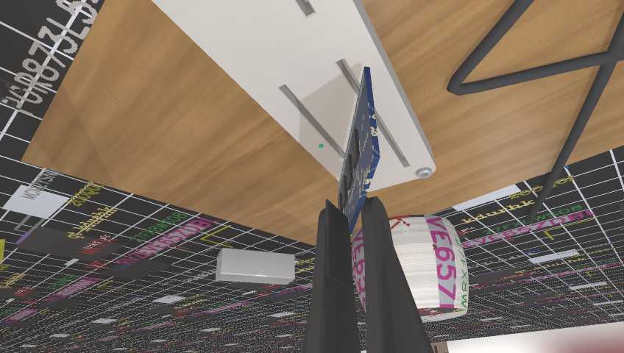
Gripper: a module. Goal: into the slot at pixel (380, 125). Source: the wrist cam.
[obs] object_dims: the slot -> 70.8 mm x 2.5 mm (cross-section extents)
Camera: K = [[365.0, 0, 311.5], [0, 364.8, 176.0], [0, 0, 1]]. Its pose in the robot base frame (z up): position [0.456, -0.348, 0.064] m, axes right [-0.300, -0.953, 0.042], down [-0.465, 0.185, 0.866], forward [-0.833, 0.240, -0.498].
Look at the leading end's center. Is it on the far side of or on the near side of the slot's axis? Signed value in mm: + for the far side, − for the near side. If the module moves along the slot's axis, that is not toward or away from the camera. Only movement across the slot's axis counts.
+0.9

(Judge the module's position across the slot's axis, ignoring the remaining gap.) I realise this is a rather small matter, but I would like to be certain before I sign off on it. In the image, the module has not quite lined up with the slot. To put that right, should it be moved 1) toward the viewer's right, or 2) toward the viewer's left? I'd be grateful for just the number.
1

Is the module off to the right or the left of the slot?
It's off to the left.
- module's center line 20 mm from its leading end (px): (353, 186)

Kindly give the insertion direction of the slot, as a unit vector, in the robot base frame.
[0.00, 0.00, -1.00]

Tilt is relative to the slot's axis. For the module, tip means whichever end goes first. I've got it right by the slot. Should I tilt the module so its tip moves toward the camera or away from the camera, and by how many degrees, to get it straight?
Tip toward the camera, 2°
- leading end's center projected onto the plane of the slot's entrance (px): (349, 131)

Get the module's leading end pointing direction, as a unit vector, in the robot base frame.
[-0.03, -0.03, -1.00]
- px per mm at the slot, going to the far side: 1.6

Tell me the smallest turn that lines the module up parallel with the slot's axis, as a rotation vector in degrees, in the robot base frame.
[2, -2, 0]

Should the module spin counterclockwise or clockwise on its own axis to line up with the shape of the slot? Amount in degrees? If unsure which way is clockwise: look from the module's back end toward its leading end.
31 degrees counterclockwise

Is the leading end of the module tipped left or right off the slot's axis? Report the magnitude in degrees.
2 degrees right

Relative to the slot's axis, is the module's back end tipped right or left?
left

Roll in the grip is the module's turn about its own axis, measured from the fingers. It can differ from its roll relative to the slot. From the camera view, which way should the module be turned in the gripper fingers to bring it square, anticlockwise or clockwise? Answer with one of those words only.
anticlockwise

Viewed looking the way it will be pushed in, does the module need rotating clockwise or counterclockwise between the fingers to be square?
counterclockwise
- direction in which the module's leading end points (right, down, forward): [0.00, -0.86, 0.52]
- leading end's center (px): (350, 139)
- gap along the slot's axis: 3.6 mm
